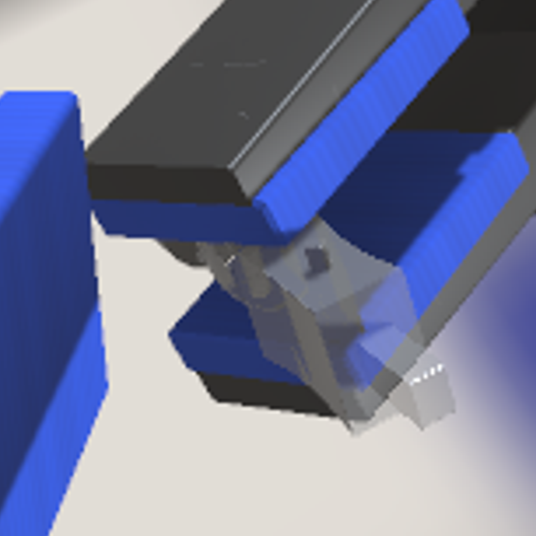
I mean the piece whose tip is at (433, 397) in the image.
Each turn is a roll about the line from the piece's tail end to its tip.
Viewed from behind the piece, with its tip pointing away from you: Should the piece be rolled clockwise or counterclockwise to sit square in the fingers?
clockwise
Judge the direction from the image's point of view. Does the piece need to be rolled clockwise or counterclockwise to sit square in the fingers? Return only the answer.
counterclockwise
